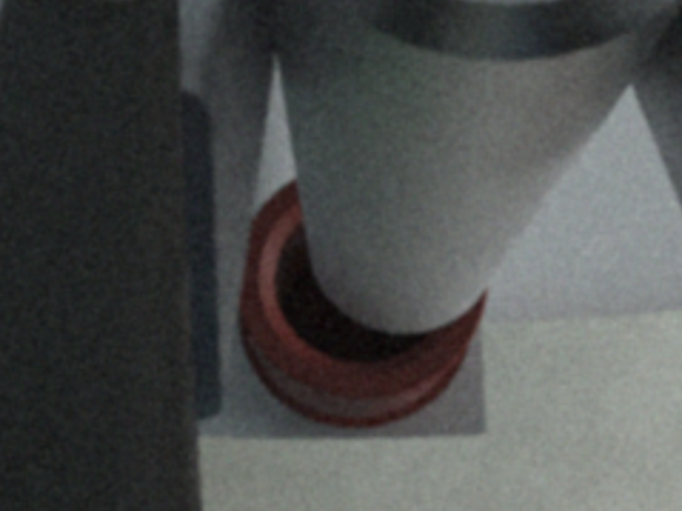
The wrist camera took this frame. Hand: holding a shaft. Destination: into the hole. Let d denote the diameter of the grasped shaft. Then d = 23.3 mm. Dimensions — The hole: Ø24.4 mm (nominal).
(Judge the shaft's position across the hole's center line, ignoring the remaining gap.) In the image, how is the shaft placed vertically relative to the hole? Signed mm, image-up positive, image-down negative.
+1.0 mm
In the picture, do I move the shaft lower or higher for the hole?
Move it lower in the picture.
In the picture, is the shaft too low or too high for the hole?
It's too high in the picture.
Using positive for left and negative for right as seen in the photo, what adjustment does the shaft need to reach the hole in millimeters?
+4.6 mm
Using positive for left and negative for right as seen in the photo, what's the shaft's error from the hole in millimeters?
-4.6 mm
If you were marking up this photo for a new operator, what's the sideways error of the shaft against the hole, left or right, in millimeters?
Right, 4.6 mm
